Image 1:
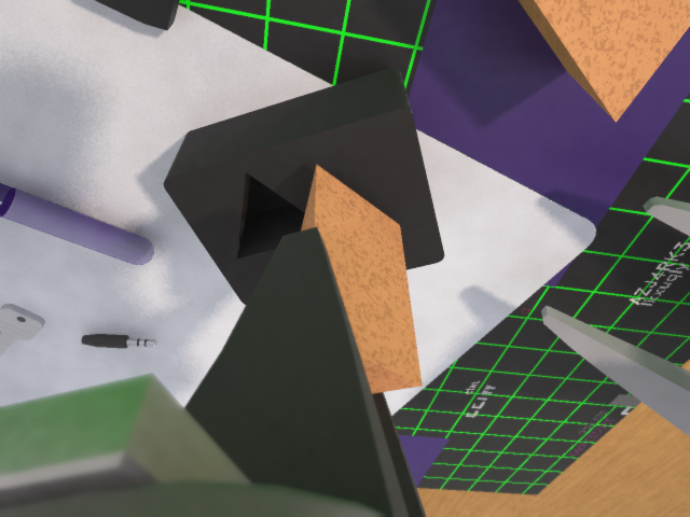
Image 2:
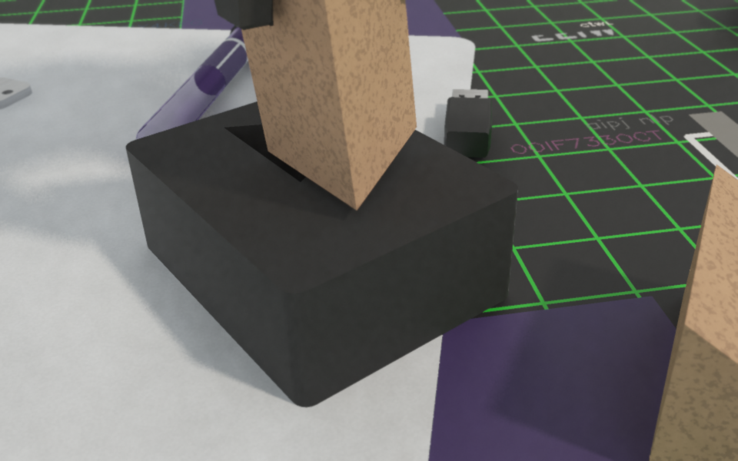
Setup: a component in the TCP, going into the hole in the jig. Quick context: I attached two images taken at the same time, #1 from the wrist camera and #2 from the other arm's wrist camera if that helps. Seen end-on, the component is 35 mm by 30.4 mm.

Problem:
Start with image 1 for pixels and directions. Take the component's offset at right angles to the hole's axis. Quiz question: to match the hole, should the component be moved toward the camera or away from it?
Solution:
Away from it

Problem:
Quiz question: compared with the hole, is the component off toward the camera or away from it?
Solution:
Toward it

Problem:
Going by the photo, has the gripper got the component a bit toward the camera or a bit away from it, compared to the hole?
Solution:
A bit toward the camera, 8 mm.

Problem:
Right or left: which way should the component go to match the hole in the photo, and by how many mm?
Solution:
Left, 20 mm

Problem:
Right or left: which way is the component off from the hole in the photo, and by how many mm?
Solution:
Right, 20 mm

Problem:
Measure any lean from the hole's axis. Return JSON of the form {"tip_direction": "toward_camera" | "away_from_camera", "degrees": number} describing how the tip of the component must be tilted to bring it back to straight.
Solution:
{"tip_direction": "away_from_camera", "degrees": 6}

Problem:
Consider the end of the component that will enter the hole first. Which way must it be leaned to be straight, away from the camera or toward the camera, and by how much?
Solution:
Away from the camera, 6°
